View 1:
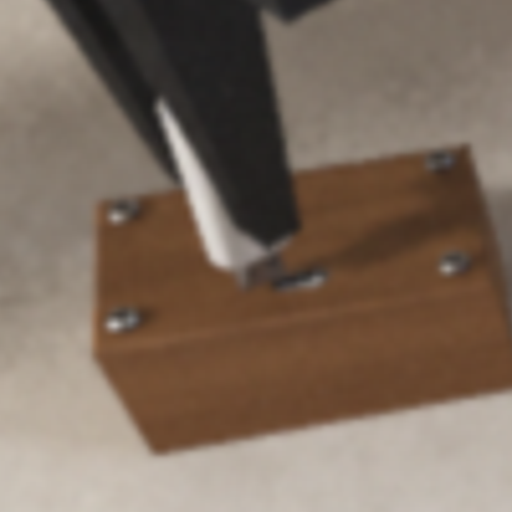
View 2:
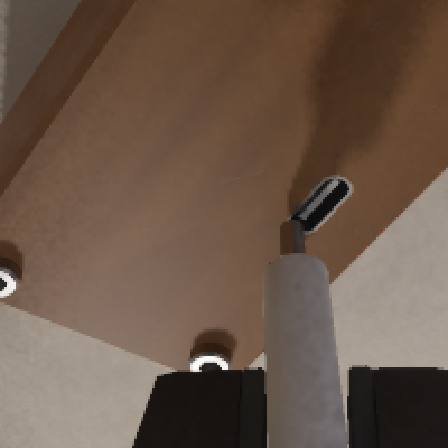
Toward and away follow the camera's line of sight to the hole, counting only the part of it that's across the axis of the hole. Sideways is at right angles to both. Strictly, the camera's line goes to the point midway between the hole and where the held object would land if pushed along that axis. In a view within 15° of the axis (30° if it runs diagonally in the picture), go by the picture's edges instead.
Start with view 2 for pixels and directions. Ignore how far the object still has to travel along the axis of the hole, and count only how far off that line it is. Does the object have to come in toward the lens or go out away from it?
in

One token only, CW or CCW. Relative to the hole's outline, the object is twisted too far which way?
CCW

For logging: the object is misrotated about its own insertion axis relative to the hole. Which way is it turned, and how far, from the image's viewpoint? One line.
counterclockwise 33.8 degrees

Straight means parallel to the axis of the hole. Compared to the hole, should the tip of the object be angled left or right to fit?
Right.

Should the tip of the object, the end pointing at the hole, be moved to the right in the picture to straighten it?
Yes

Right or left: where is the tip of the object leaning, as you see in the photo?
left

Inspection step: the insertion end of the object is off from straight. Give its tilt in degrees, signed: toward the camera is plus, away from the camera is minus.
-5.1°

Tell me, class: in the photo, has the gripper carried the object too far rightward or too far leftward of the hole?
It has carried it too far leftward.
